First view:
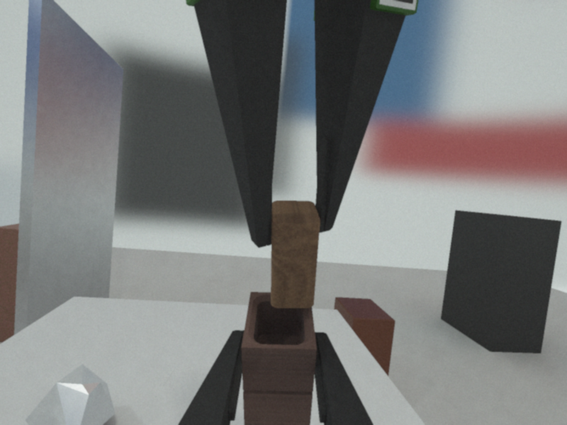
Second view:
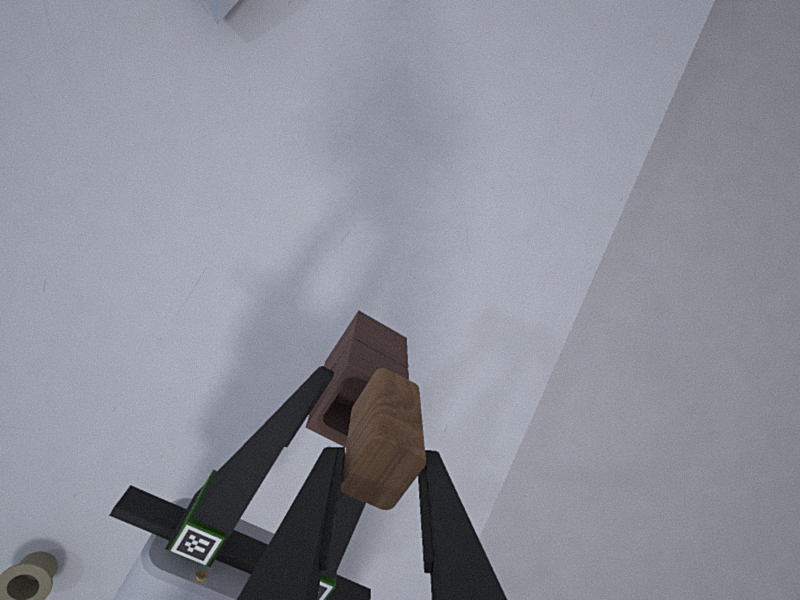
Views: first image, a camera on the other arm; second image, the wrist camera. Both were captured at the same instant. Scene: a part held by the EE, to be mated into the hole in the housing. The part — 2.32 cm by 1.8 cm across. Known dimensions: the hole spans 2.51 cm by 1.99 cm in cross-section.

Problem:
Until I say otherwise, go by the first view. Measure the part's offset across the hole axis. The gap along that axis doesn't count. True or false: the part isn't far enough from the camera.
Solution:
False

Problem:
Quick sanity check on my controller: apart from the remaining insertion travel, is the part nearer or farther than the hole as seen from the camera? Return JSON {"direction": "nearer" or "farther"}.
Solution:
{"direction": "farther"}

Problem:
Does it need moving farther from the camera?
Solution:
No.

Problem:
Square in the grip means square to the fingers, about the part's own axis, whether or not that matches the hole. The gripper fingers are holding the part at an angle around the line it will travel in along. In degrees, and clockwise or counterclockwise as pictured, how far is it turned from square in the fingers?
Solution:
27 degrees, clockwise

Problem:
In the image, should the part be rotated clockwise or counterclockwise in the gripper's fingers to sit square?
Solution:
counterclockwise

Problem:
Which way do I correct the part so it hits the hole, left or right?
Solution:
left

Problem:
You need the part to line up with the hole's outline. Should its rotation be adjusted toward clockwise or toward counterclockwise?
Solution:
It should be adjusted toward clockwise.

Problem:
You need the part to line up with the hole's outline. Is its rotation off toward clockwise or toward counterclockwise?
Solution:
It's off toward counterclockwise.

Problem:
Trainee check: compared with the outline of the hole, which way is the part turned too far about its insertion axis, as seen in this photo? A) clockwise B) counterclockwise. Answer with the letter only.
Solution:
B
